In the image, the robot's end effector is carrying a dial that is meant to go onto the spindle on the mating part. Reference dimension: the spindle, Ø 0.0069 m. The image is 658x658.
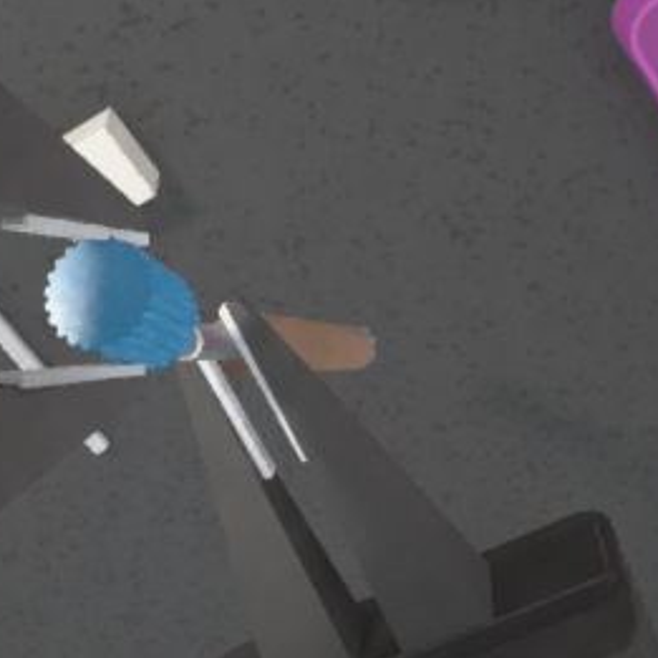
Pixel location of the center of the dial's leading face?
(149, 318)
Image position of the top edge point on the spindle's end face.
(184, 325)
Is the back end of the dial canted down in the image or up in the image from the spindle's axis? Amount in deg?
8° up
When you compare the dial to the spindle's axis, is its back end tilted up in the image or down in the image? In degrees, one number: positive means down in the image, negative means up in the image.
-8
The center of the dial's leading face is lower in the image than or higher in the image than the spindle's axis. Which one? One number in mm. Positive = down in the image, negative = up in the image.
-3.5
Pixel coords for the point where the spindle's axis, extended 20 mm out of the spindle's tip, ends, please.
(133, 339)
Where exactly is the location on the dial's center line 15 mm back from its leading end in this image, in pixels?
(116, 301)
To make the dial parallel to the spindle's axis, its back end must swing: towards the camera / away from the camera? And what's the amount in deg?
5° away
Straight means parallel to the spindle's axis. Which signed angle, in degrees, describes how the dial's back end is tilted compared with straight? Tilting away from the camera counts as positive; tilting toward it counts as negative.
-5°
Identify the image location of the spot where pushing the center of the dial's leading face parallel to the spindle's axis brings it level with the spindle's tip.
(183, 321)
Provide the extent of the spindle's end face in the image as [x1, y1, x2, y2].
[168, 325, 197, 357]
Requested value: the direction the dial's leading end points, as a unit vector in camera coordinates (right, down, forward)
[0.35, 0.17, 0.92]
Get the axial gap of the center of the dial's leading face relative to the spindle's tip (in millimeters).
14.1
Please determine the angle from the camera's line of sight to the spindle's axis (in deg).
23
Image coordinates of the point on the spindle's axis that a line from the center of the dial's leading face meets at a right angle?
(149, 340)
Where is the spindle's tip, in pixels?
(183, 341)
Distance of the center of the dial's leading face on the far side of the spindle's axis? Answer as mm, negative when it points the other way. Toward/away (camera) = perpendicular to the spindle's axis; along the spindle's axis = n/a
0.2
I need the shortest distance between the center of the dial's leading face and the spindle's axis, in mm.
3.5
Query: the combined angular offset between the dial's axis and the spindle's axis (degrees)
9
